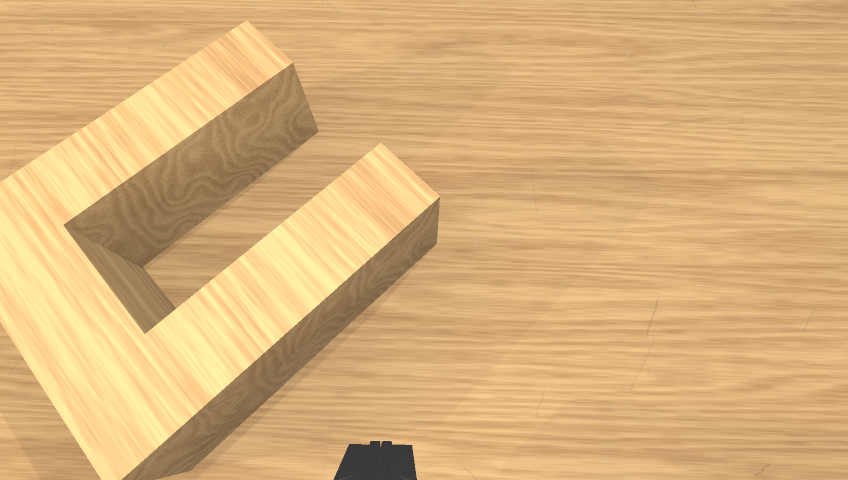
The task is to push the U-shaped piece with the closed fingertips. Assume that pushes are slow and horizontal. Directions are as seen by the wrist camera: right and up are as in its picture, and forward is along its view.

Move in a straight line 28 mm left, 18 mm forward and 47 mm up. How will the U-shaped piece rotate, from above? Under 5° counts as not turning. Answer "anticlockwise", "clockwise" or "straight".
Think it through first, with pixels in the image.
The push goes from [381, 472] to [286, 266].
In the image, it goes mostly up.
The center of mass is at [202, 248]. Projected to the push's height, it's at [193, 242].
The push's line passes right of the center of mass.
Pushing up, right of the center of mass, turns it counterclockwise.
Answer: anticlockwise
